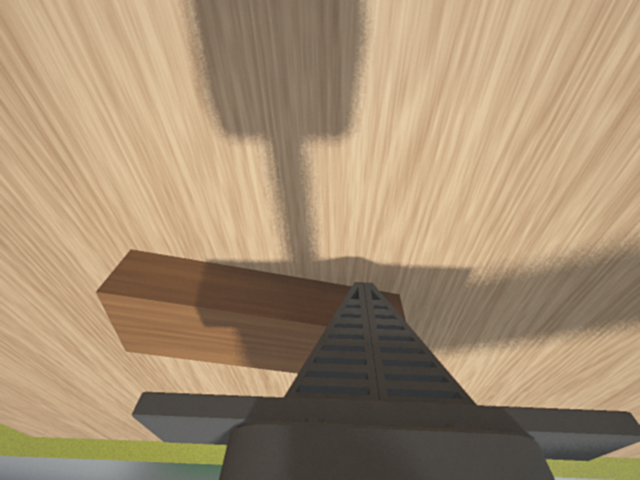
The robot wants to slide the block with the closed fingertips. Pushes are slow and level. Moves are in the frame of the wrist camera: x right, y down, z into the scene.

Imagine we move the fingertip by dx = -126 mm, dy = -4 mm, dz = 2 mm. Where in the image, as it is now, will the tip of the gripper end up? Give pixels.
[59, 278]

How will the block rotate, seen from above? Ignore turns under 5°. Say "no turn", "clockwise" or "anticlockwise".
no turn
